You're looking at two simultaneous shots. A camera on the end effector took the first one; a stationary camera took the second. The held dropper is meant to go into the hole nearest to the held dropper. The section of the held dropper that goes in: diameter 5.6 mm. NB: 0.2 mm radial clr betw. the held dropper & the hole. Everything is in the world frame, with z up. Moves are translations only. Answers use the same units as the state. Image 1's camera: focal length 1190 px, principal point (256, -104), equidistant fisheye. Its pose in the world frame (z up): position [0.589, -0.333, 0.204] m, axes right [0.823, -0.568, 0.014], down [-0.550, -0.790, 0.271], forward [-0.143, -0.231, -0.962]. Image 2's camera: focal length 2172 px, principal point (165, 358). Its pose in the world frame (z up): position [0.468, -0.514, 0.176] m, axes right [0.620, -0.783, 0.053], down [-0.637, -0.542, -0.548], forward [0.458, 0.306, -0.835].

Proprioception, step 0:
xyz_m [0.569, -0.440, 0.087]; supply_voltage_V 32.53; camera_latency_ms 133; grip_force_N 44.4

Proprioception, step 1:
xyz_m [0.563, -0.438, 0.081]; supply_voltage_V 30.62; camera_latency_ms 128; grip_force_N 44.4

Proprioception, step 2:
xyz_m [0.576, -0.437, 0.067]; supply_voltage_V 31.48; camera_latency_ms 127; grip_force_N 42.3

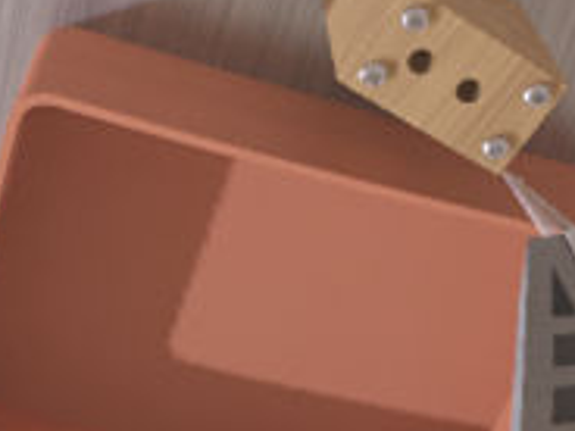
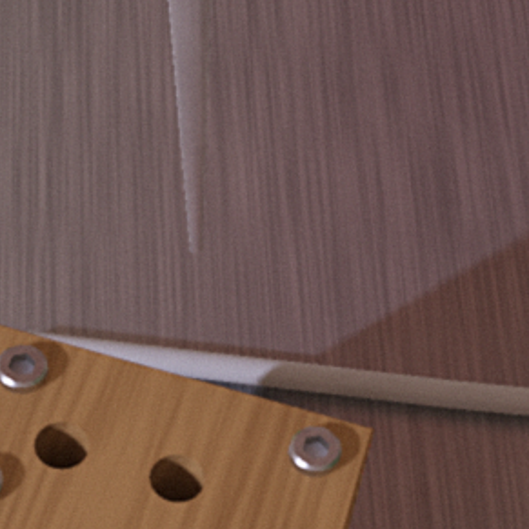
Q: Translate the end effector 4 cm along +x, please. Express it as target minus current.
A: [0.040, 0.000, 0.000]
